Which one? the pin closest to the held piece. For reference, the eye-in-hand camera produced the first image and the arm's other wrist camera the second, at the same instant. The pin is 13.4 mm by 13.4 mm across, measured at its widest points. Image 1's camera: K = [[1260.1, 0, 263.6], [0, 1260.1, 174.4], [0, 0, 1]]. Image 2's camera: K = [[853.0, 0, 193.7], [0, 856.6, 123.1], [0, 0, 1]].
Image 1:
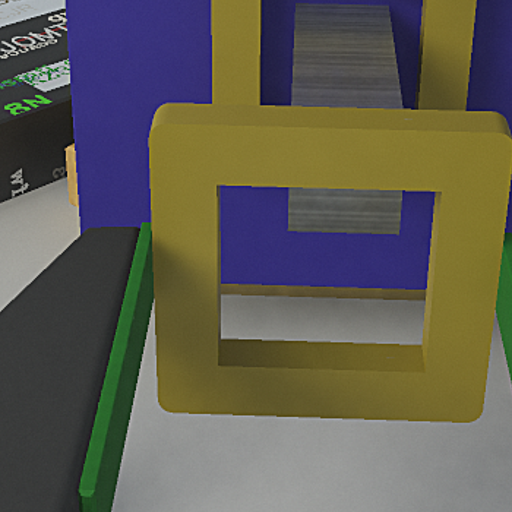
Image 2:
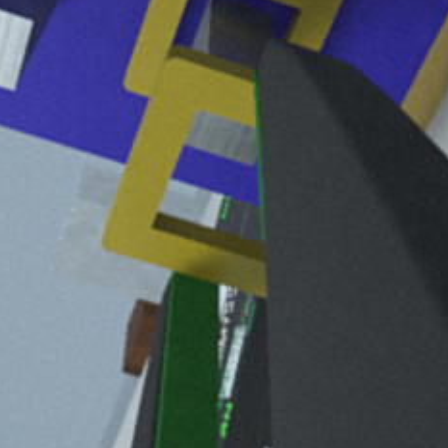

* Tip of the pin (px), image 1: (345, 184)
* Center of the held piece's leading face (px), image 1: (324, 256)
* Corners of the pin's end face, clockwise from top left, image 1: (290, 131), (406, 134), (399, 234), (287, 231)
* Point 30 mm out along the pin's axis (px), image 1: (352, 334)
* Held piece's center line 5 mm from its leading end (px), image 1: (325, 281)
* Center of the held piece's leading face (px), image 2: (242, 175)
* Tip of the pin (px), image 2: (230, 123)
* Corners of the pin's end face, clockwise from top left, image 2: (206, 78), (280, 102), (252, 166), (181, 143)
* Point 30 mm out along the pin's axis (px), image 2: (230, 224)
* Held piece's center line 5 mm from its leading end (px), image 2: (242, 191)
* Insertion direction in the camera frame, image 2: [0.04, -0.48, 0.88]
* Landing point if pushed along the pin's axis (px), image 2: (241, 140)
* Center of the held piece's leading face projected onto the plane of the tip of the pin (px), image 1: (324, 204)

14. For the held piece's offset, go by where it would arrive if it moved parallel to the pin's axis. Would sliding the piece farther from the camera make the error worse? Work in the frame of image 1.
Yes

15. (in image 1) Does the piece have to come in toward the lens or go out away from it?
in

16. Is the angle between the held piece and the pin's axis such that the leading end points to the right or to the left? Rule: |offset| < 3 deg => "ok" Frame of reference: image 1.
ok

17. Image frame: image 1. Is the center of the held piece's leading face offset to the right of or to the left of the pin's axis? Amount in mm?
2.6 mm left

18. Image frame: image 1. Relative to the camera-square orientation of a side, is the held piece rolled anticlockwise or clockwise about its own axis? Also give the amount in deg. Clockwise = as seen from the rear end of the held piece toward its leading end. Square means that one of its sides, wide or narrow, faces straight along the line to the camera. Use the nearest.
3 deg clockwise

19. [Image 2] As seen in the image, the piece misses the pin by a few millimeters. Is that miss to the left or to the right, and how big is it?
To the right, 1.8 mm

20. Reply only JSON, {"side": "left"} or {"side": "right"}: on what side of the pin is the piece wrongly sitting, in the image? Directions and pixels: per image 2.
{"side": "right"}
